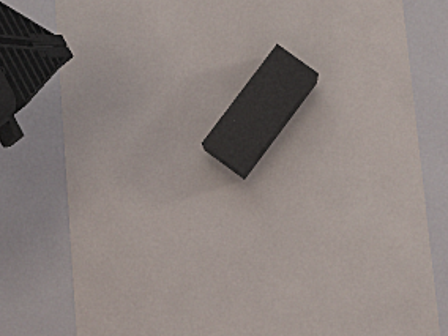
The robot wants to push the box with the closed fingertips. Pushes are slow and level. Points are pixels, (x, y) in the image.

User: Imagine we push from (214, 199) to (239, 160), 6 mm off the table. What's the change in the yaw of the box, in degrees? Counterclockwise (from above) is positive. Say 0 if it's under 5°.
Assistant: 0
